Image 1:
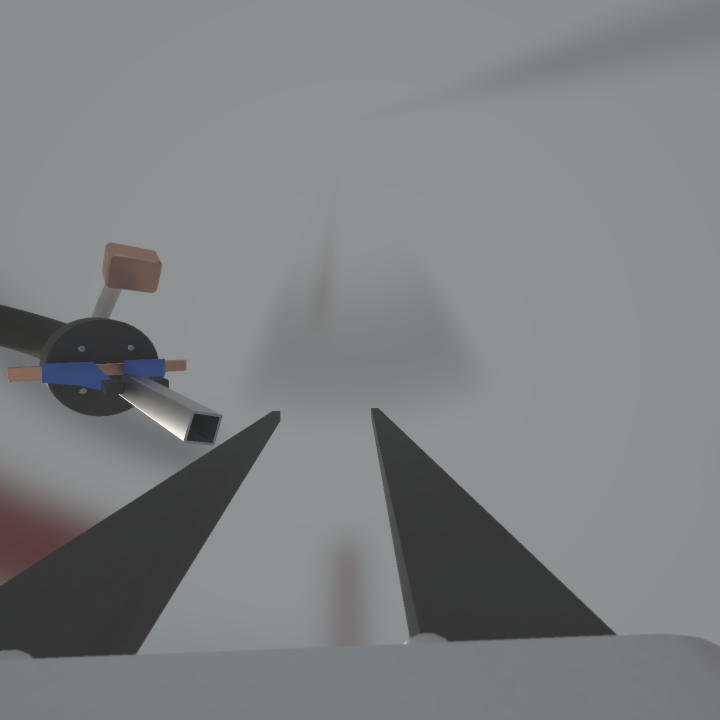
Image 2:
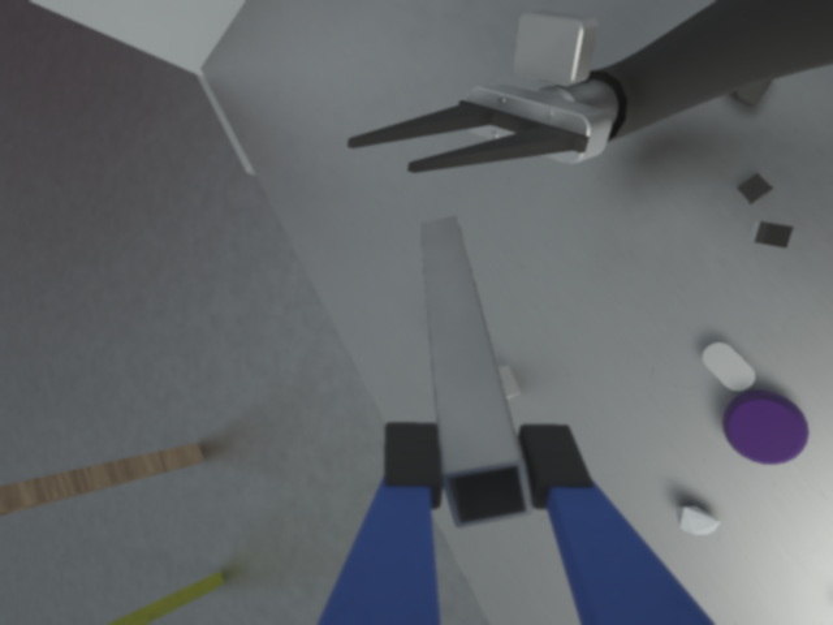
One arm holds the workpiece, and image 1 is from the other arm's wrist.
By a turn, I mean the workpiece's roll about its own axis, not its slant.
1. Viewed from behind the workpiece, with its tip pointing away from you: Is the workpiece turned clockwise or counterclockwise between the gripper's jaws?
Counterclockwise
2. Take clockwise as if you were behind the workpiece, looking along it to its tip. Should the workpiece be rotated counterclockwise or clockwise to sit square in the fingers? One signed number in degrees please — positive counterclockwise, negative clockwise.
-16
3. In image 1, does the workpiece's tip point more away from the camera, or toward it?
Toward
